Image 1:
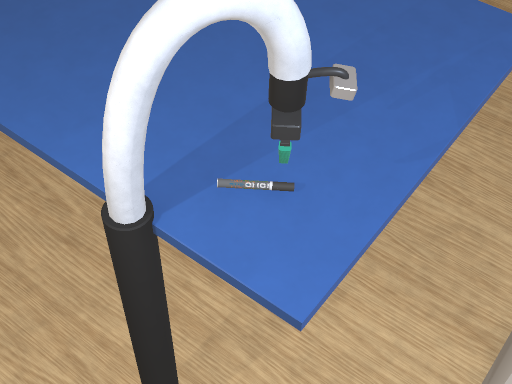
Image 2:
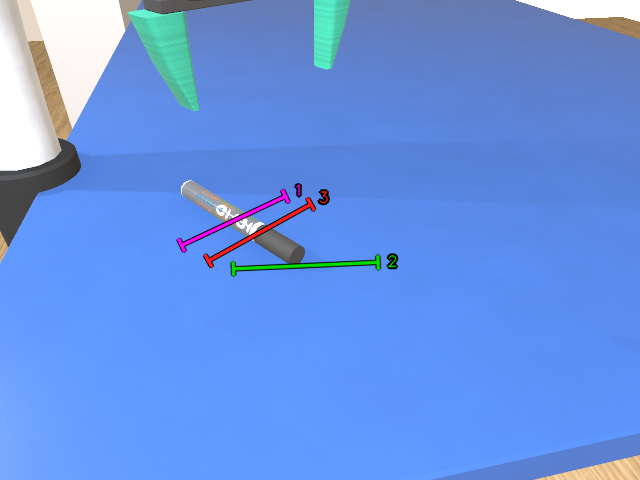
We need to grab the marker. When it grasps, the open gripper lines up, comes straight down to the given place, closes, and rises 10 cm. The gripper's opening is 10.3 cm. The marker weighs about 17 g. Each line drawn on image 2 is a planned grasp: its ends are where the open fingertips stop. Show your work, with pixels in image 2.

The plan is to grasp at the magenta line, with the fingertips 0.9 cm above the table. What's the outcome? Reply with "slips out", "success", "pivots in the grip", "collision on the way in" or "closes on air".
Open fingertips: (181, 245) and (285, 196)
Way in: clear.
The fingers overlap it by 0.8 cm from their tips.
Width at the pads: 1.5 cm
Once gripped, the pads press on it about 5° from head-on.
Weight: about 17 g
Center of mass: (237, 219), 0.0 cm horizontally from the middle of where it's gripped
The pads can hold that.
Answer: success
